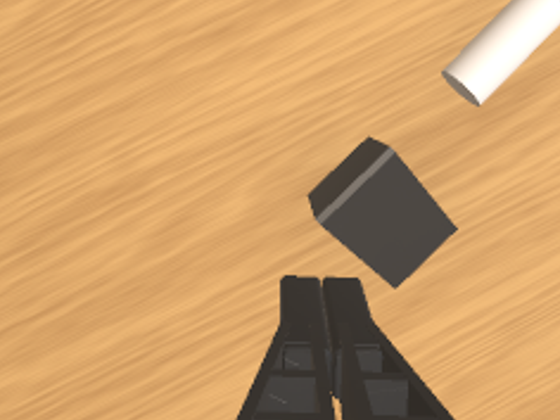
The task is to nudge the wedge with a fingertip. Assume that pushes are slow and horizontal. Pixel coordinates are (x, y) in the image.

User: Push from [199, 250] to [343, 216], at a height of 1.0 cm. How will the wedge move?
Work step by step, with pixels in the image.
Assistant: In the image, it goes mostly right.
The center of mass is at [375, 205].
The push's line passes through the center of mass.
Pushing right, through the center of mass, slides it with almost no turn.
Answer: It slides along with almost no turn.
